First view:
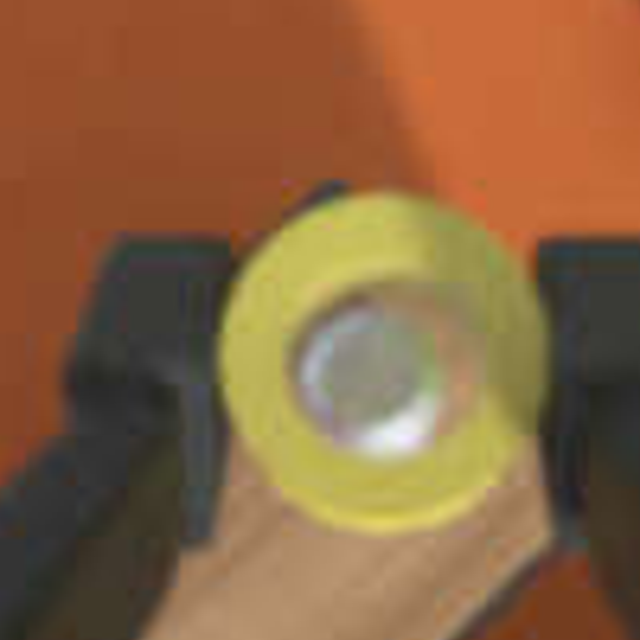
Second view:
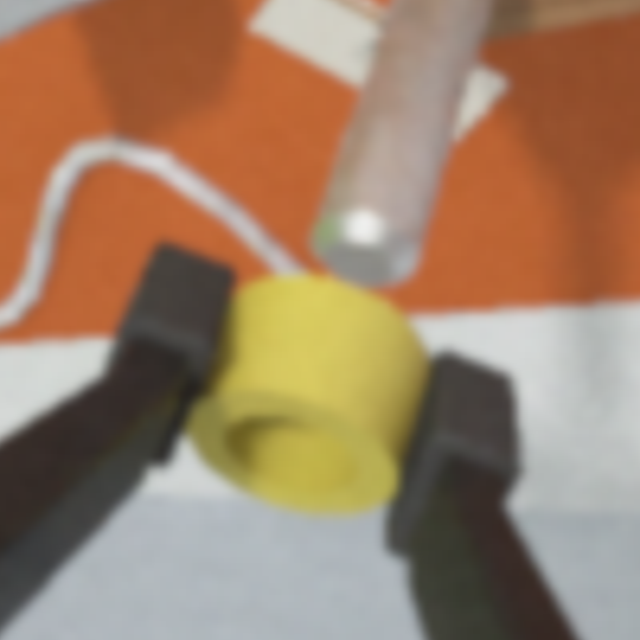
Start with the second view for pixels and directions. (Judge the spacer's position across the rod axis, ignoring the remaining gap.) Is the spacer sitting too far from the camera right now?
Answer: No
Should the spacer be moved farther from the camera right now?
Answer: Yes
